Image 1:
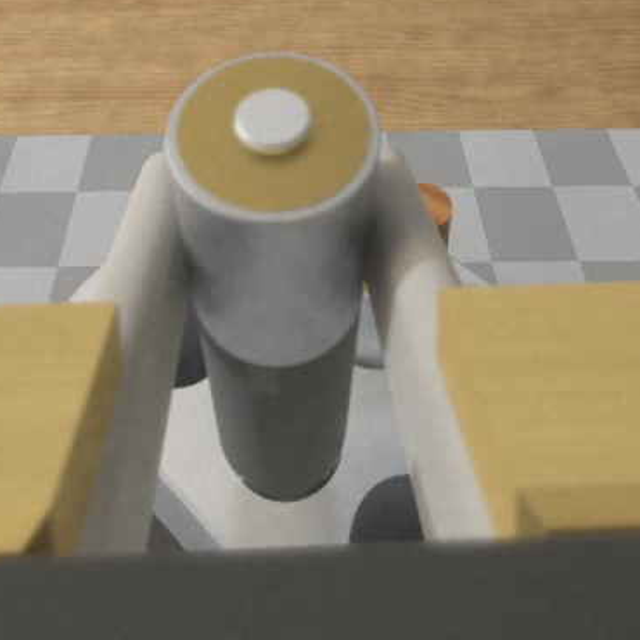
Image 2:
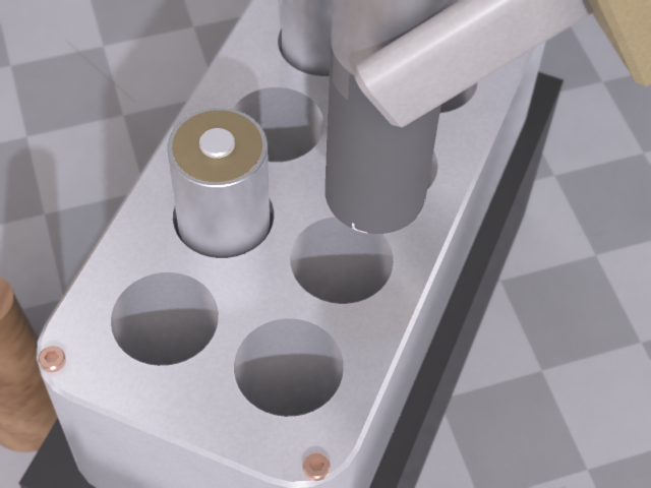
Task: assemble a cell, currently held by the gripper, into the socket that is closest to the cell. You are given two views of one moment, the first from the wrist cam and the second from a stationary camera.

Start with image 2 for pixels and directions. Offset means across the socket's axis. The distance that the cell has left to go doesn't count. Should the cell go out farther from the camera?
No

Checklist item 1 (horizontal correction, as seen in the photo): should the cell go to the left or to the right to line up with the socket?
Left

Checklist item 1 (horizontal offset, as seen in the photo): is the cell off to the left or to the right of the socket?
Right
